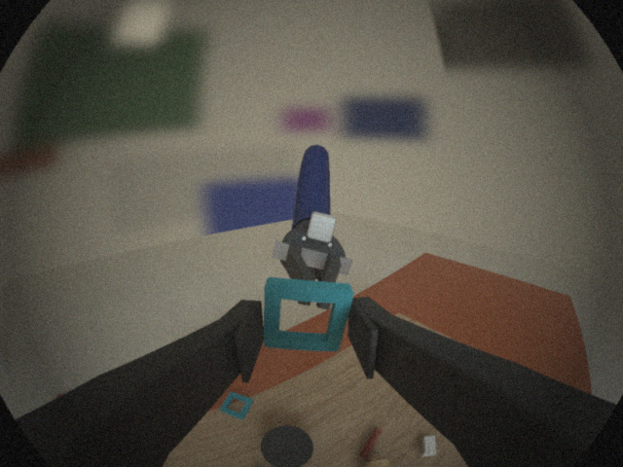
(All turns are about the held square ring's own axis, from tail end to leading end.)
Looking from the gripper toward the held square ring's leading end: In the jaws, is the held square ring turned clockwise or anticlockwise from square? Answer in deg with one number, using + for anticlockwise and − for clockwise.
-7
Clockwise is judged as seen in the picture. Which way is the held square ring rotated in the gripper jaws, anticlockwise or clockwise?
Clockwise
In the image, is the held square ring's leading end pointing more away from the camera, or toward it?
Away
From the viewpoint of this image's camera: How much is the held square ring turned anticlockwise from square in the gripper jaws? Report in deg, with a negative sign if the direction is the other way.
-7
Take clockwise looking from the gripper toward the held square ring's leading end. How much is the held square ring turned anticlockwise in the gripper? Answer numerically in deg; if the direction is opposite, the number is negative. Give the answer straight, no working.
-7
